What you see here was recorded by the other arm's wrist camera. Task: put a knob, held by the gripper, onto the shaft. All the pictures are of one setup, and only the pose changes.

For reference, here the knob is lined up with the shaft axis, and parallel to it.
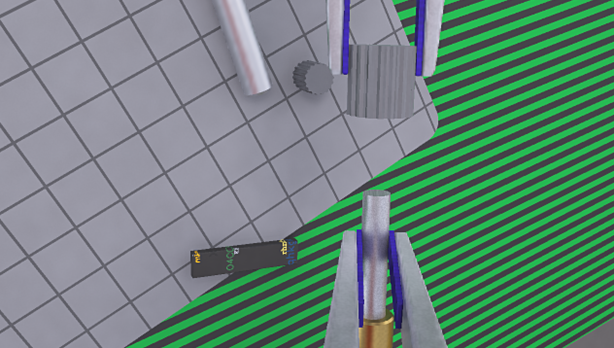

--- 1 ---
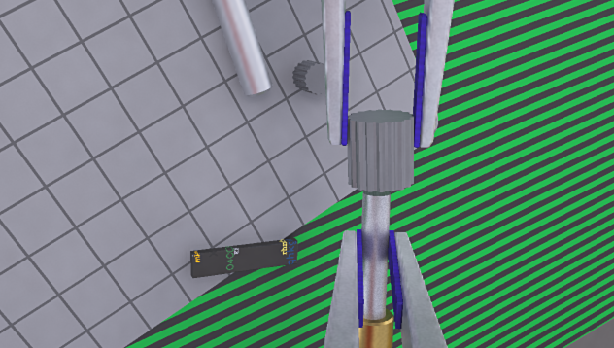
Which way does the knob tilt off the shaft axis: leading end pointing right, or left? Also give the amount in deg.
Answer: Right, 3°
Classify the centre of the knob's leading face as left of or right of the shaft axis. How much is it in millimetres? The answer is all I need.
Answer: Right, 1.1 mm
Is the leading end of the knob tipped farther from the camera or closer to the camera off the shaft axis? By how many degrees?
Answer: Farther, 5°

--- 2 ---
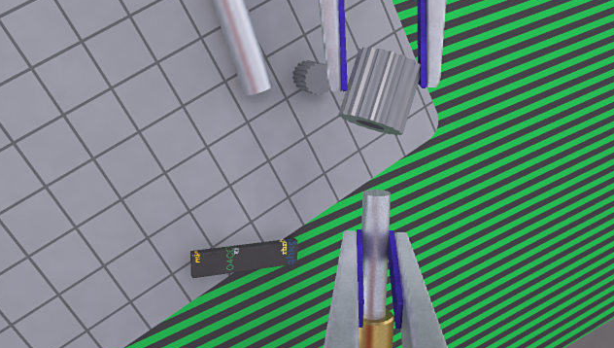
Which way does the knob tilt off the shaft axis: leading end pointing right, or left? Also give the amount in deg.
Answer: Left, 15°
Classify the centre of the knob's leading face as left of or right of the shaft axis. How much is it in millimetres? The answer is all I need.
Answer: Left, 2.6 mm
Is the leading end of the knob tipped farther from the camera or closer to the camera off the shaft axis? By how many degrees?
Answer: Closer, 17°
